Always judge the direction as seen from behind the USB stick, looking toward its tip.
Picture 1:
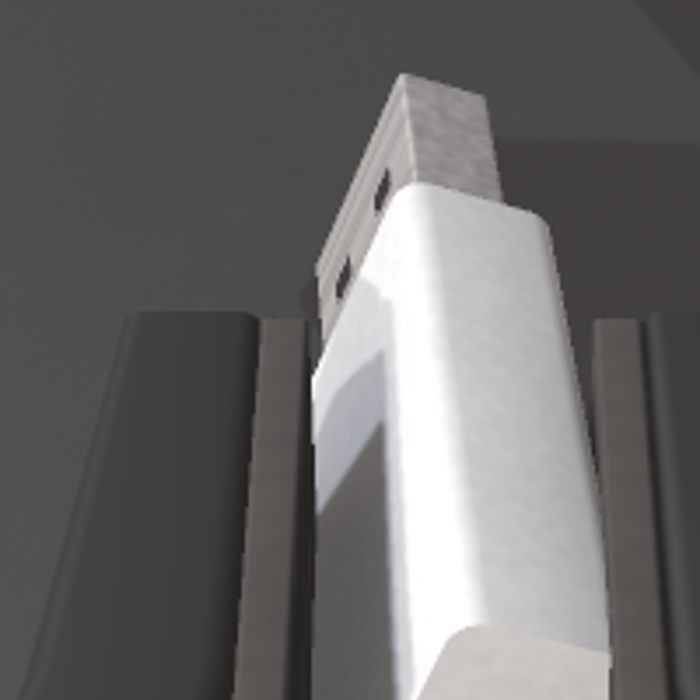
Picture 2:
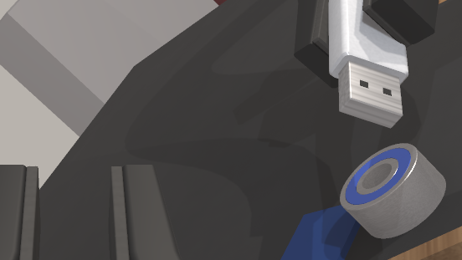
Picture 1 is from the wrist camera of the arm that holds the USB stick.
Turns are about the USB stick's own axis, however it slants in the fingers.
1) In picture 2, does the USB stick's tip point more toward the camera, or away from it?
Toward

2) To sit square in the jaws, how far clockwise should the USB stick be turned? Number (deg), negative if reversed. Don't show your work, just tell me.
-21
